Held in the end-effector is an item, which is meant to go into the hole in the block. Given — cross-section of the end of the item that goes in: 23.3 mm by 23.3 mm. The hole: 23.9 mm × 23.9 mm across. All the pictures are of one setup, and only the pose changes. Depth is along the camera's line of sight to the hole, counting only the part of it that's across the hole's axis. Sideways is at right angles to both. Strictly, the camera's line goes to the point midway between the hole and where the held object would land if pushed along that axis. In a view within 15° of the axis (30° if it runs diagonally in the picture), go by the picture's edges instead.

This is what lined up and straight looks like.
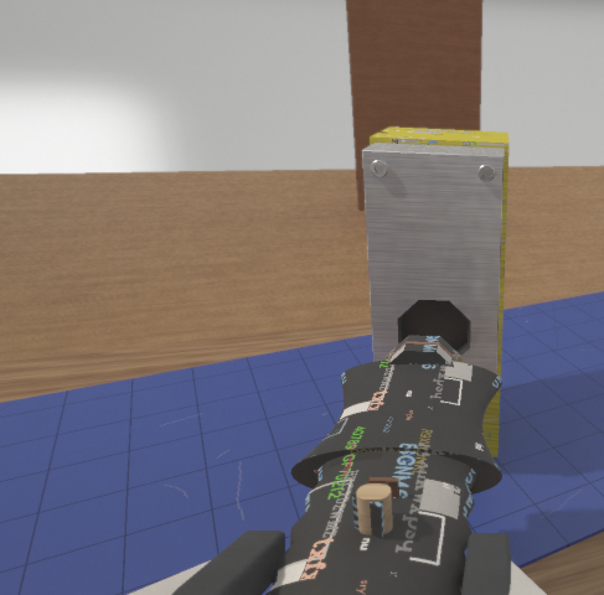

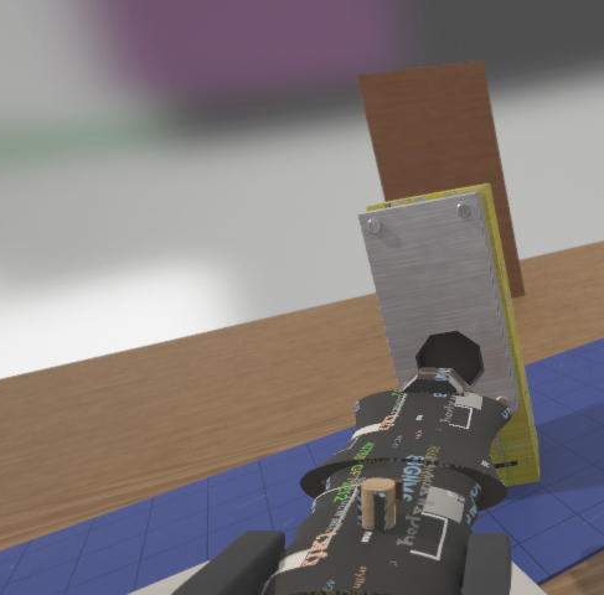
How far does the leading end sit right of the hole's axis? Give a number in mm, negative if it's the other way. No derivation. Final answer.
0.6
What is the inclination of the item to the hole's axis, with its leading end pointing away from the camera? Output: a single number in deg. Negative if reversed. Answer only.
0
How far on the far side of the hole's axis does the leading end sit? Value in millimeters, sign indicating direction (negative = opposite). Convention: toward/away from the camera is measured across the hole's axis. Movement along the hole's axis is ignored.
-2.0
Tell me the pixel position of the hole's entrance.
(450, 363)

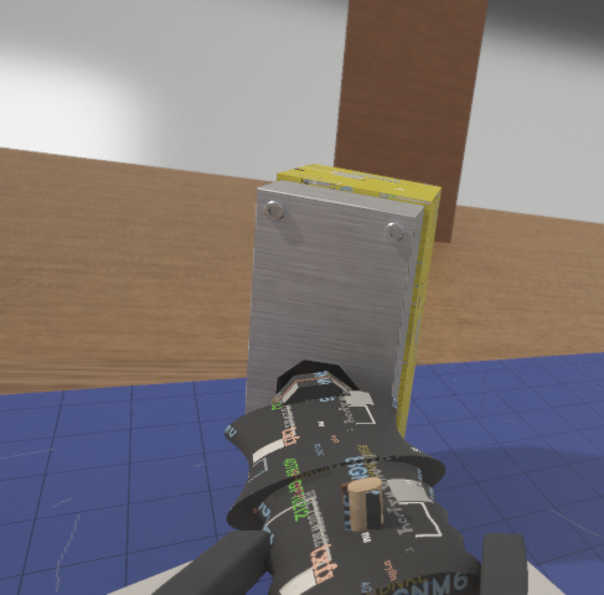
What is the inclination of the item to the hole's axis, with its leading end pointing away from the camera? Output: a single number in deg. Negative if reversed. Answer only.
17
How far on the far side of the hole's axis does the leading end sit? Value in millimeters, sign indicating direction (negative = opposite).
0.2
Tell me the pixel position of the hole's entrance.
(317, 399)

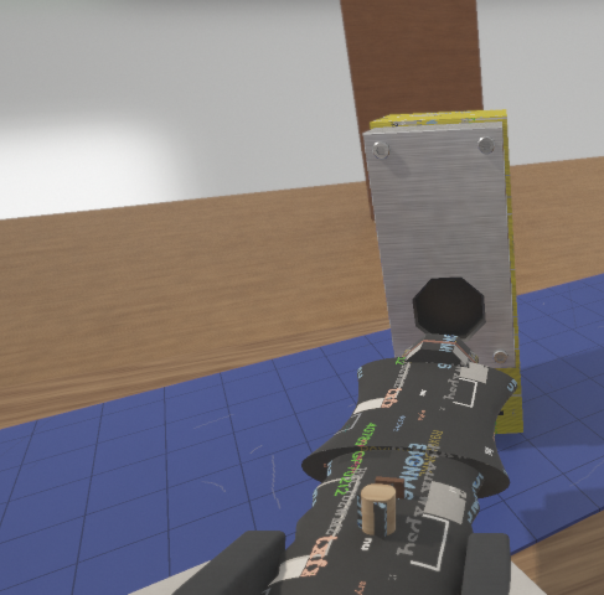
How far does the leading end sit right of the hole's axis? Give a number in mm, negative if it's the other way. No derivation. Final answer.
1.4
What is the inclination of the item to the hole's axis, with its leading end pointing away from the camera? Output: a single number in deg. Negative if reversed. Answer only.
-1
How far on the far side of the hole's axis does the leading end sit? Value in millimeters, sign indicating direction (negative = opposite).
6.0
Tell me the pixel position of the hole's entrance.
(449, 311)

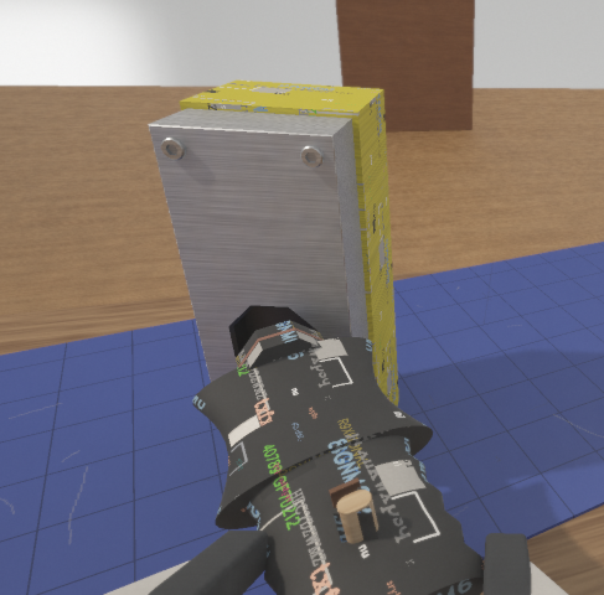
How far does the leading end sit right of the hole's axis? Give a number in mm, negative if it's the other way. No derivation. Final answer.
3.5
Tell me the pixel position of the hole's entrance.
(275, 343)

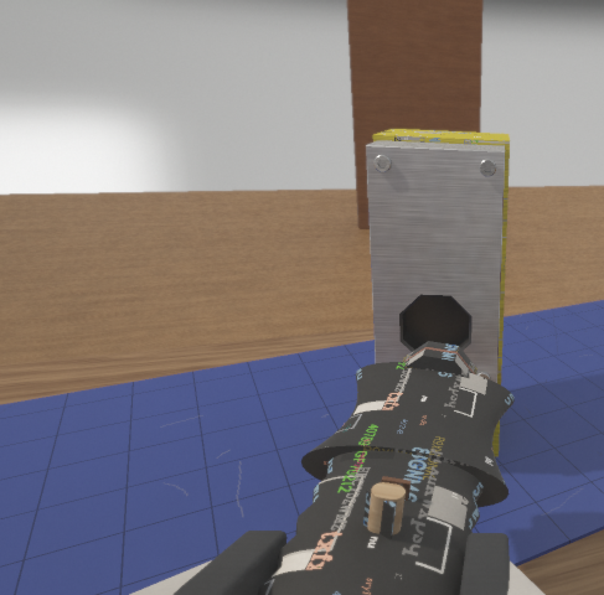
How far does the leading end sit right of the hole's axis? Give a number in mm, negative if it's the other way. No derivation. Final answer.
5.1
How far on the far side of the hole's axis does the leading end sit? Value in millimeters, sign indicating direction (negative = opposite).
3.5
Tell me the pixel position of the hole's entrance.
(435, 328)

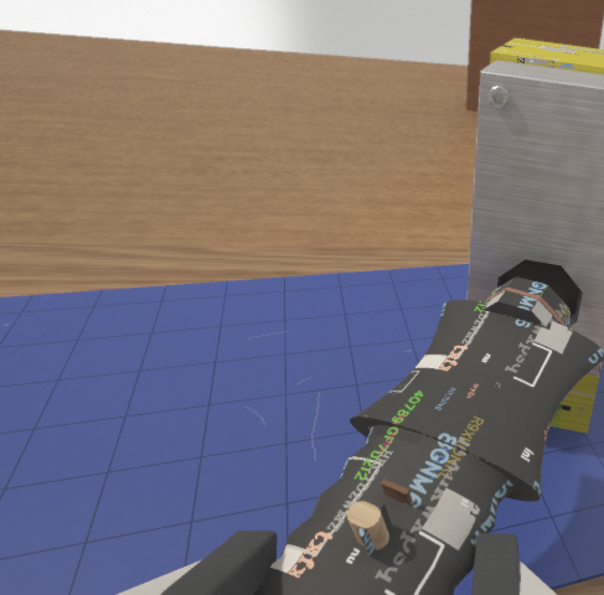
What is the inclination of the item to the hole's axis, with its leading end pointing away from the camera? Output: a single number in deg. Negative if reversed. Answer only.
-15
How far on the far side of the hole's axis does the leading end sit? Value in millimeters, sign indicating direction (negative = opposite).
-3.2
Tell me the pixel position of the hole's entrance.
(538, 300)

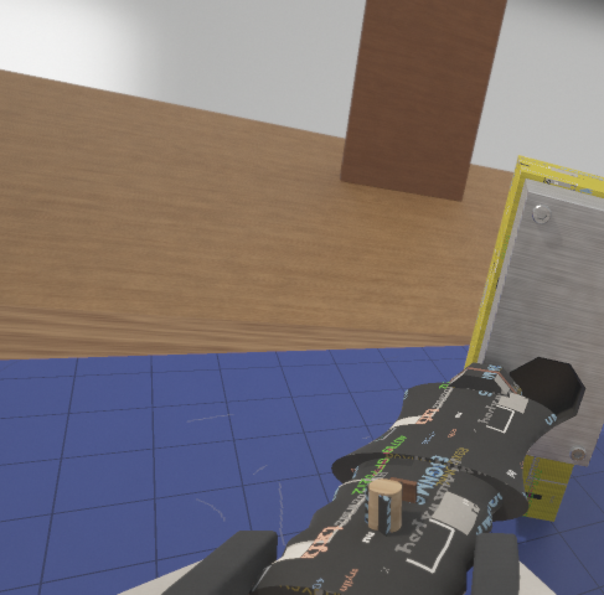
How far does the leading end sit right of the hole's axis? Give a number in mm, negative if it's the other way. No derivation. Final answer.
-18.7
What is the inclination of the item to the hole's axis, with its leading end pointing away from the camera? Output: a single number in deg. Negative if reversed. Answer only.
8
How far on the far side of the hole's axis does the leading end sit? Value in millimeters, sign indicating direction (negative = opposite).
-2.0
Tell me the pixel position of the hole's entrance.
(543, 394)
